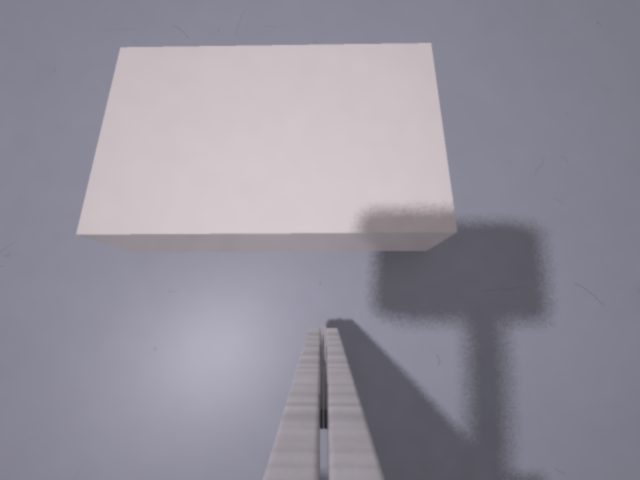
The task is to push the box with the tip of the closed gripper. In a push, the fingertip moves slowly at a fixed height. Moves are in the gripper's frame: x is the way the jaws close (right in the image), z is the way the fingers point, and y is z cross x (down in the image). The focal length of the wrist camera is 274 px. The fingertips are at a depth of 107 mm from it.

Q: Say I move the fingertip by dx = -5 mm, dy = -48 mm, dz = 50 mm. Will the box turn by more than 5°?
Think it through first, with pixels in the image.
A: The push goes from [323, 335] to [311, 174].
In the image, it goes mostly up.
The center of mass is at [276, 151].
The push's line passes right of the center of mass.
Pushing up, right of the center of mass, turns it counterclockwise.
Answer: Yes

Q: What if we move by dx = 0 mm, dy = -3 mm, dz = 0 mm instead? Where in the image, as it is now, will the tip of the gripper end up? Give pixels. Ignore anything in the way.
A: [323, 330]

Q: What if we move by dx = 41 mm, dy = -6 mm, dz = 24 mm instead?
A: [413, 282]

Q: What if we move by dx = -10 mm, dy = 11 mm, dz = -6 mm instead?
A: [297, 366]

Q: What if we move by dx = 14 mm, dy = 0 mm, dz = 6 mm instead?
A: [356, 323]
